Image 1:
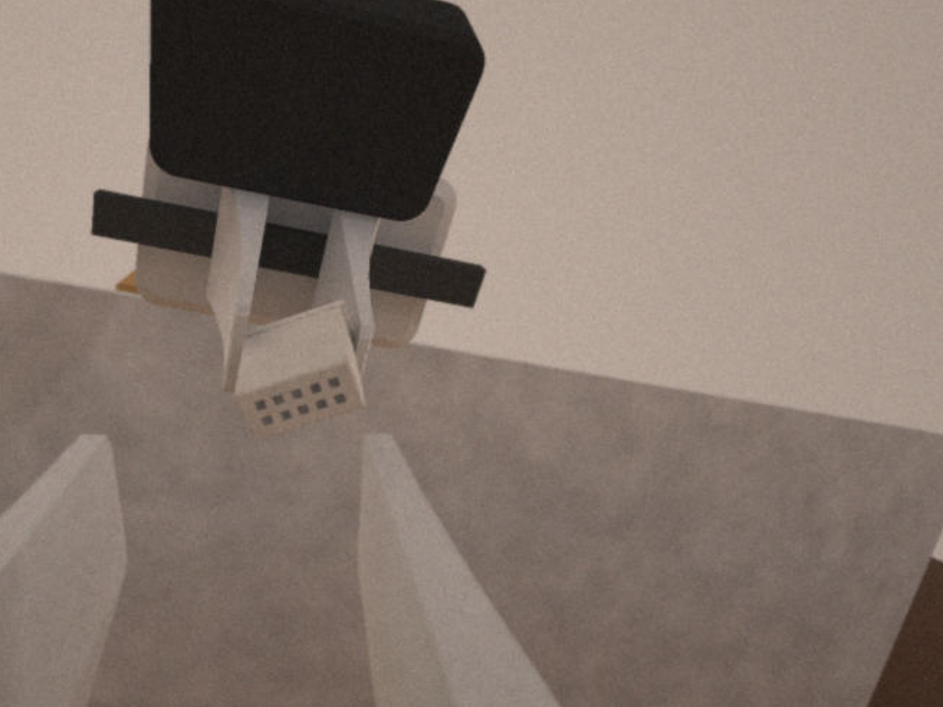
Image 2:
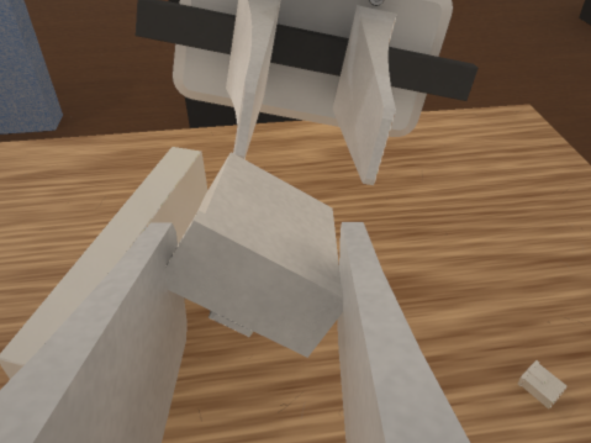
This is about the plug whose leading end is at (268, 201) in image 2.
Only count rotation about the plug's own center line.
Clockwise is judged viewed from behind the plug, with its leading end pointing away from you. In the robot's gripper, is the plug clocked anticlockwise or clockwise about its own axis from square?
clockwise
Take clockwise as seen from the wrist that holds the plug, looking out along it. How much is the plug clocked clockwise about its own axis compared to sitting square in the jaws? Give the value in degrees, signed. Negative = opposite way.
31
